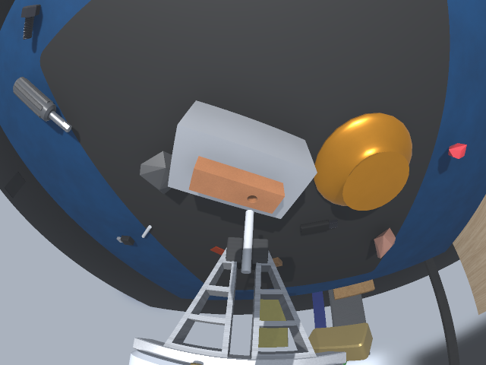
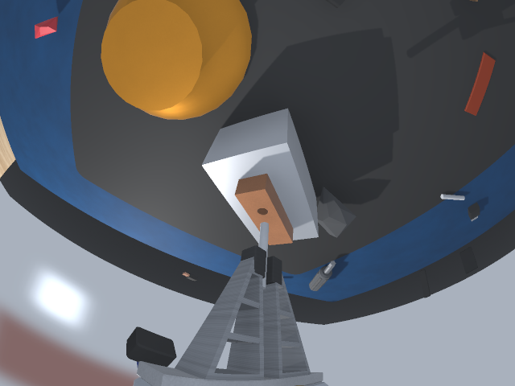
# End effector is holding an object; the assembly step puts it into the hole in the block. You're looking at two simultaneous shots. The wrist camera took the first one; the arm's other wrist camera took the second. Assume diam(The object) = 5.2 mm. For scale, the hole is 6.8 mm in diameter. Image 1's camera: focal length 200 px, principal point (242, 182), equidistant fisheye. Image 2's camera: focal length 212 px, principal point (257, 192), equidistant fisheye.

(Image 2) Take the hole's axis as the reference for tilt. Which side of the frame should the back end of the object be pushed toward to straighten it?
Left
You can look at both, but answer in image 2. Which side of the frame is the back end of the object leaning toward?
Right
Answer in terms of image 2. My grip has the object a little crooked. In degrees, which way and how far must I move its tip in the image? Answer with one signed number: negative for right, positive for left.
-3°
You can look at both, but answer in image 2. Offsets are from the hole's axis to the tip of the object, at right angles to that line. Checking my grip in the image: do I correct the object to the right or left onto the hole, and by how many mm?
Left, 2.2 mm
